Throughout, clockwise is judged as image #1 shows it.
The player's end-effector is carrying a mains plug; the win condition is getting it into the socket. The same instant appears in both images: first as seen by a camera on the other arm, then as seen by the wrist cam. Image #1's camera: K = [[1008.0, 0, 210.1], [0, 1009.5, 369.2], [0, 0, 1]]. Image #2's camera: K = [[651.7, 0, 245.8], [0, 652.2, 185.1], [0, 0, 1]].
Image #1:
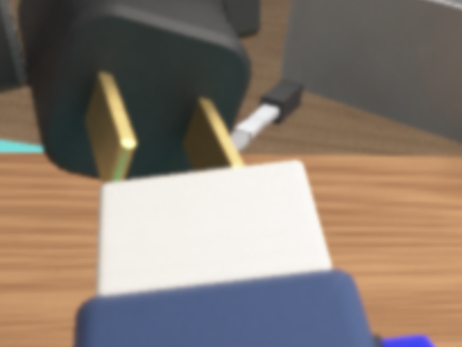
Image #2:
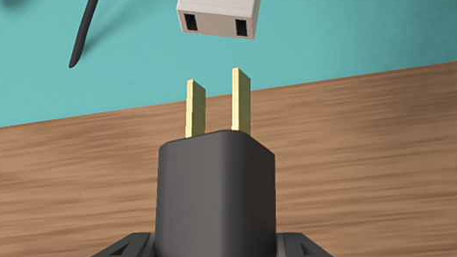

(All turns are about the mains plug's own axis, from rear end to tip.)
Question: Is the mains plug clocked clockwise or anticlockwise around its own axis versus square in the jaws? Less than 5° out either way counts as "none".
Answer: clockwise
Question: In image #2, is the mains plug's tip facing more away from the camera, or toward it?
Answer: away
